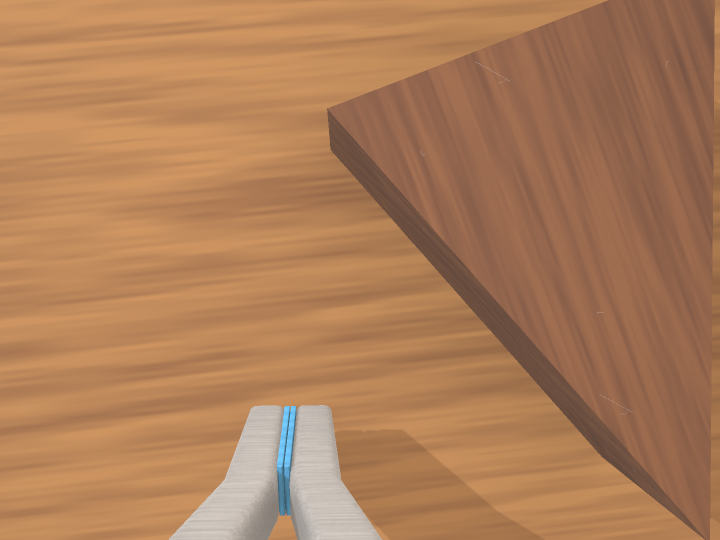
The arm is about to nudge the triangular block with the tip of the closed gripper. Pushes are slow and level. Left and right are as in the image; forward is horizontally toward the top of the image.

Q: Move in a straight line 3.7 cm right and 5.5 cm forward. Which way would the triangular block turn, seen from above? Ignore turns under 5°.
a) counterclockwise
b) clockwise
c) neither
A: b

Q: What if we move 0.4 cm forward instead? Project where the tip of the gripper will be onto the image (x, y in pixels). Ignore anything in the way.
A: [291, 411]
